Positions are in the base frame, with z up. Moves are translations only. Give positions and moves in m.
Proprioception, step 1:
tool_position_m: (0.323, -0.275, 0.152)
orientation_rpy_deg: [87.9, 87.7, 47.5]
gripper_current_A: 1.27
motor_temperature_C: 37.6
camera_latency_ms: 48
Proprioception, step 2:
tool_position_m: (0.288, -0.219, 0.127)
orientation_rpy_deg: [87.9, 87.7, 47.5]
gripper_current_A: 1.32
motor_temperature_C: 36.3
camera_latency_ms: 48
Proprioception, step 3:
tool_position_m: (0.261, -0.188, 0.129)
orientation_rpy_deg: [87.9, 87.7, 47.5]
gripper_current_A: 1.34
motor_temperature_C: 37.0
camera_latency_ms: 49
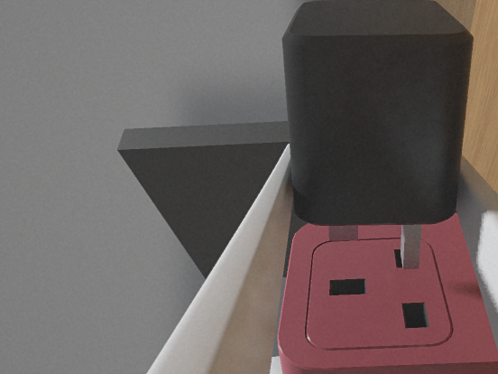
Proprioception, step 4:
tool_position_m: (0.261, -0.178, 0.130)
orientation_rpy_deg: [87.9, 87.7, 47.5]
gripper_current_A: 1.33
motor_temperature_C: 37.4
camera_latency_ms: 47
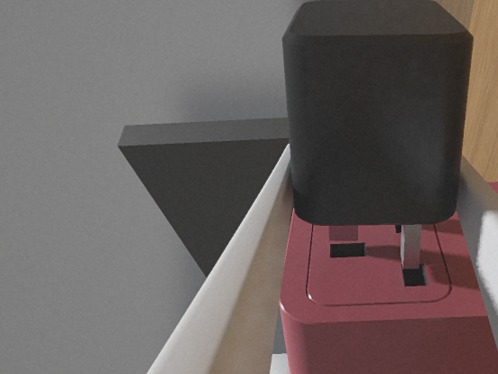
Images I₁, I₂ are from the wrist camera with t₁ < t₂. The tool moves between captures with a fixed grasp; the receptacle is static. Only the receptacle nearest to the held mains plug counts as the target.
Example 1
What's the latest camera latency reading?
47 ms
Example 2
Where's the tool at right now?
(0.261, -0.178, 0.130)
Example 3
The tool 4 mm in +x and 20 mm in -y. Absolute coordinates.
(0.265, -0.198, 0.130)
